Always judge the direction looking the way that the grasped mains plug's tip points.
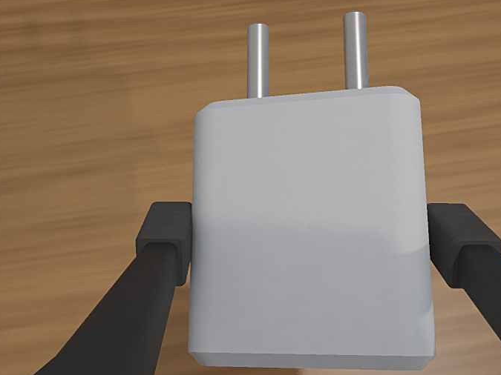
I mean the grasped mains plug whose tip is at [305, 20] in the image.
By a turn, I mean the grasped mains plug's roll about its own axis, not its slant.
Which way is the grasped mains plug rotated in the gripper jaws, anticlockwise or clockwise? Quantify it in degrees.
14° anticlockwise
